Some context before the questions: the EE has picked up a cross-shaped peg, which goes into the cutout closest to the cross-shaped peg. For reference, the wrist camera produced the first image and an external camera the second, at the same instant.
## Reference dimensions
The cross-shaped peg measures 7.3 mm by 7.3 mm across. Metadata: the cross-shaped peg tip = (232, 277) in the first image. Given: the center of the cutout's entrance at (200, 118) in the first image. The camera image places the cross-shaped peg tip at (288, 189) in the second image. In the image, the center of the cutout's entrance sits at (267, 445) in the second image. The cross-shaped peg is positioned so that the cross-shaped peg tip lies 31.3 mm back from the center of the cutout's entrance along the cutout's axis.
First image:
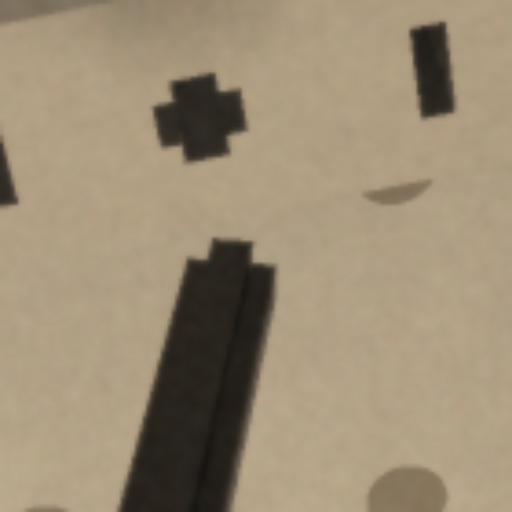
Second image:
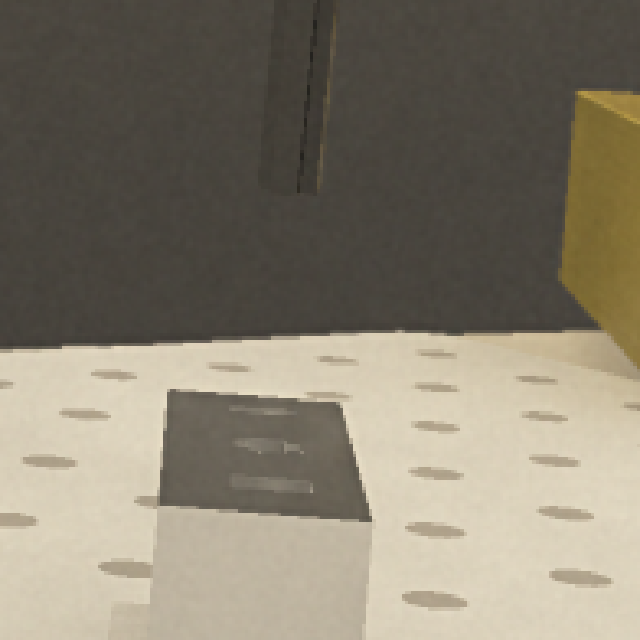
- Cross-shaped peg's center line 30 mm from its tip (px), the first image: (179, 493)
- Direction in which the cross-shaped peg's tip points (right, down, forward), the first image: [0.17, -0.64, 0.75]
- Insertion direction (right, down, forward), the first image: [-0.02, -0.61, 0.79]
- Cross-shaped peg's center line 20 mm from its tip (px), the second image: (304, 30)
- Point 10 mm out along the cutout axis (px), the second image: (273, 363)
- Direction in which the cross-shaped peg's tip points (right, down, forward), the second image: [-0.09, 0.97, 0.23]
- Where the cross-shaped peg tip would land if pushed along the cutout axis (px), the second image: (267, 443)
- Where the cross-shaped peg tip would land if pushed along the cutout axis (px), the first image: (210, 117)

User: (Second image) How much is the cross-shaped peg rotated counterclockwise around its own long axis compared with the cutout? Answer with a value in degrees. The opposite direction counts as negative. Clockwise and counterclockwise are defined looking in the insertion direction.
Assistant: -12

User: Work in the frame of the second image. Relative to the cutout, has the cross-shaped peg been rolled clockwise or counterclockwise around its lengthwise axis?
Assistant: Clockwise

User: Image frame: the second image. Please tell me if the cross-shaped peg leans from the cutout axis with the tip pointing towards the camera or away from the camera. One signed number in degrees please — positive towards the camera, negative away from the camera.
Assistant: -11

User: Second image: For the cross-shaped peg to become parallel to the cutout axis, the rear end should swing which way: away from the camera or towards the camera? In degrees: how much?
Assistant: Away, 11°

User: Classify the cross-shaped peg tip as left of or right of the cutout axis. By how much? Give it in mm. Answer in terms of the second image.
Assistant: 0.0 mm

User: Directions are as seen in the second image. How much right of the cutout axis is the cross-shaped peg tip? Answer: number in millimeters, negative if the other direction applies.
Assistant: 0.0

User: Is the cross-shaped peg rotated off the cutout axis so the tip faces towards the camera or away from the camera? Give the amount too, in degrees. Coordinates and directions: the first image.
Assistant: Towards, 1°

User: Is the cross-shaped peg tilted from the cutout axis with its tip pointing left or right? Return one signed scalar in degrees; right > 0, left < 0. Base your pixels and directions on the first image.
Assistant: 11

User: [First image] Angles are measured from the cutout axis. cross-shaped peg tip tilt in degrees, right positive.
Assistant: 11
